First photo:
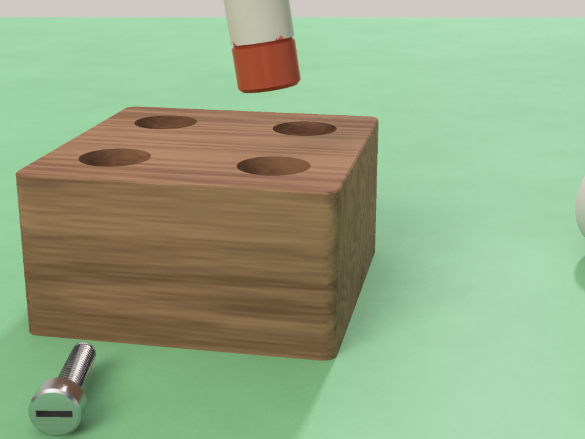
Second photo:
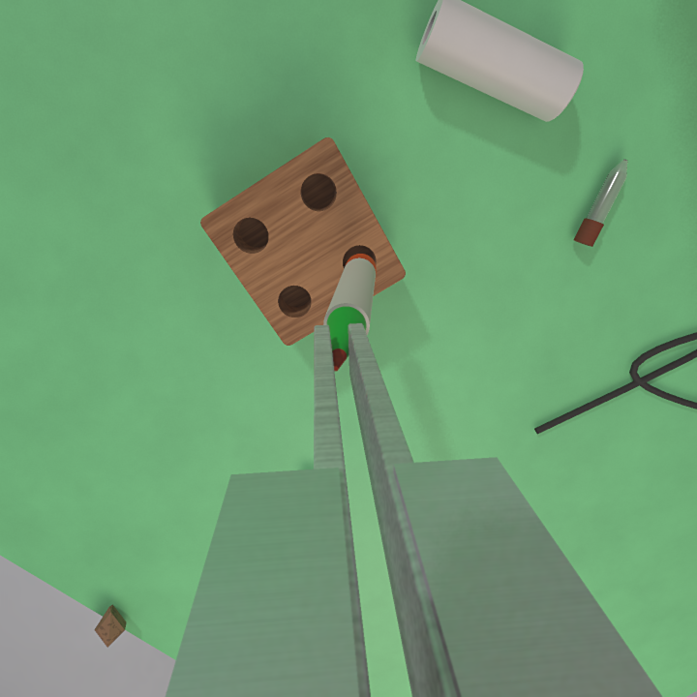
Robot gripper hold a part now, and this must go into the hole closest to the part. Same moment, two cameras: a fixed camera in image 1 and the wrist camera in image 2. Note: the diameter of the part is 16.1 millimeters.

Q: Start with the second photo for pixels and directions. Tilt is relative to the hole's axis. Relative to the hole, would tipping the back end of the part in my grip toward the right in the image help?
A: Yes
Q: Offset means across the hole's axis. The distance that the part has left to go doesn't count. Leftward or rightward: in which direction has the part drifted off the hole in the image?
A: Leftward
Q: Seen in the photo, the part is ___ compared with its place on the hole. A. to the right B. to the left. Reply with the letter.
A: B
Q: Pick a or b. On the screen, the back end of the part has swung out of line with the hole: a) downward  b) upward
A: a
